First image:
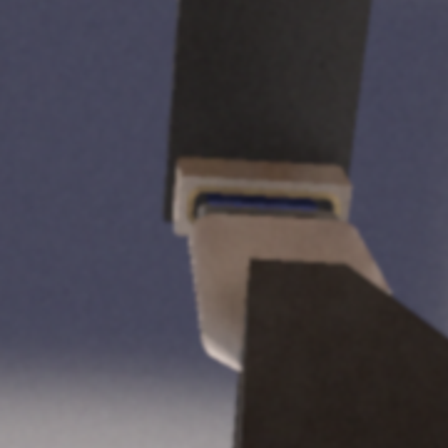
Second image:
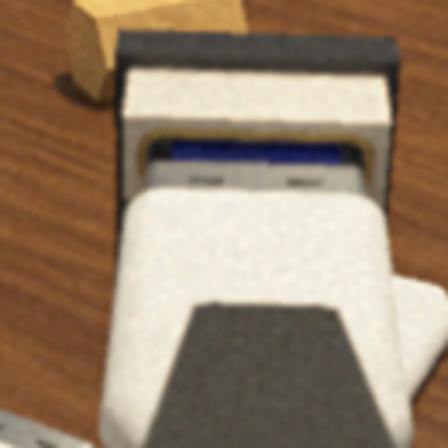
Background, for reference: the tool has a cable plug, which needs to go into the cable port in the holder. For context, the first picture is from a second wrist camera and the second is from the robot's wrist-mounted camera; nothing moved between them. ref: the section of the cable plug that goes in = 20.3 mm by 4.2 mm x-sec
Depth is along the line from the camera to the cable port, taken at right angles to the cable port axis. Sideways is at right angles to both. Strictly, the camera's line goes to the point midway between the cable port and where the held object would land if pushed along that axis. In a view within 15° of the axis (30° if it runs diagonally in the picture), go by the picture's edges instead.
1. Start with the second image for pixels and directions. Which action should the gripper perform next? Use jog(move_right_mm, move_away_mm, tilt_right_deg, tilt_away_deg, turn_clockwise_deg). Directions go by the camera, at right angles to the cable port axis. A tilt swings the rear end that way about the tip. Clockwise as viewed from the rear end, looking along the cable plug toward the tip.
jog(0.1, 0.1, 0, 0, 0)

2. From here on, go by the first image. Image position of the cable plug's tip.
(267, 221)

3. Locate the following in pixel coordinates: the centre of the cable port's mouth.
(263, 210)

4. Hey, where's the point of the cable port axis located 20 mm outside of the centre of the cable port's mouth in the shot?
(279, 256)

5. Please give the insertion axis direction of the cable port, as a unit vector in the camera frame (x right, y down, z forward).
[0.01, -0.36, 0.93]

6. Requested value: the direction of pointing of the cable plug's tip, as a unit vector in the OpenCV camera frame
[0.01, -0.36, 0.93]

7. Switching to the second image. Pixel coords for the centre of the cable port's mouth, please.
(256, 162)

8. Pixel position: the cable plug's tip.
(254, 183)

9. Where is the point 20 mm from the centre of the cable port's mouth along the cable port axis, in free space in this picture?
(256, 265)

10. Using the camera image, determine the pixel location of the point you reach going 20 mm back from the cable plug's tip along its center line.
(255, 290)

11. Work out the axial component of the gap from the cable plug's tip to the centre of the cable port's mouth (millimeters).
5 mm

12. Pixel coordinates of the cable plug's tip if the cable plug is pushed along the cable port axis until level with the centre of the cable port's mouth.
(254, 160)

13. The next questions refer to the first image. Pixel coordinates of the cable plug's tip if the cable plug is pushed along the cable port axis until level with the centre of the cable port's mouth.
(264, 211)
